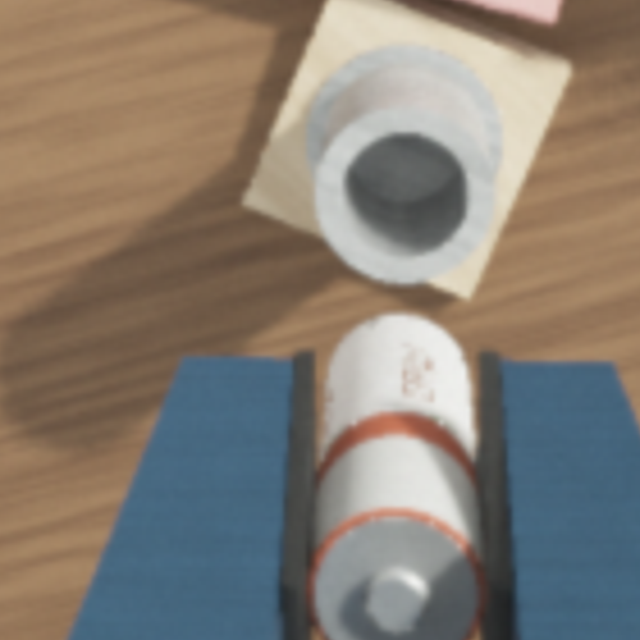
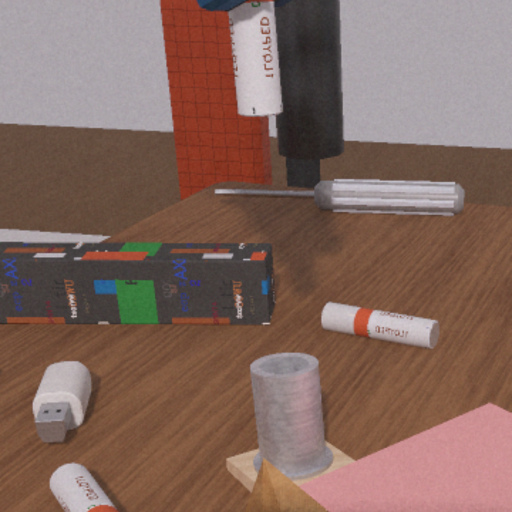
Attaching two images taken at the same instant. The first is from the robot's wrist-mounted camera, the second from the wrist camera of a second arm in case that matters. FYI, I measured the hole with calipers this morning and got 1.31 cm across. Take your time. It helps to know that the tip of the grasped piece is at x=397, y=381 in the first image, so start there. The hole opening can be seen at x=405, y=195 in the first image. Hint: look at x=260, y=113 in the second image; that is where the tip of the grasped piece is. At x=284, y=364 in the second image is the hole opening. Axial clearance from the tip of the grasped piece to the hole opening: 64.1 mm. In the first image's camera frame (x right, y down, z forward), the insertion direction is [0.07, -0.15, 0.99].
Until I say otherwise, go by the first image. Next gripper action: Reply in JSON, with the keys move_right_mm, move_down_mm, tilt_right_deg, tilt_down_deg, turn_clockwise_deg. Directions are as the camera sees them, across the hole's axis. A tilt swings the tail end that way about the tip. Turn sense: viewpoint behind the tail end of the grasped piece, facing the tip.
{"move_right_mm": 0.8, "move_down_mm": -0.6, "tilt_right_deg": 0, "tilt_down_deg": 0, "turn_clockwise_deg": 0}

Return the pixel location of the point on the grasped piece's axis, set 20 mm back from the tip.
x=397, y=465

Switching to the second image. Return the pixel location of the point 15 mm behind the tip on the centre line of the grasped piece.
x=254, y=46

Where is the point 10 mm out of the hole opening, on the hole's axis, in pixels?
x=280, y=329

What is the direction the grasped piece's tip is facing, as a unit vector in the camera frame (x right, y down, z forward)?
[0.03, 0.90, 0.43]

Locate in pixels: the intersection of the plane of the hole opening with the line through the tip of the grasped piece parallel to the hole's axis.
x=284, y=363

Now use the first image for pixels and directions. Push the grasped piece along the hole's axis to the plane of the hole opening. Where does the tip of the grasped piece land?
x=397, y=200
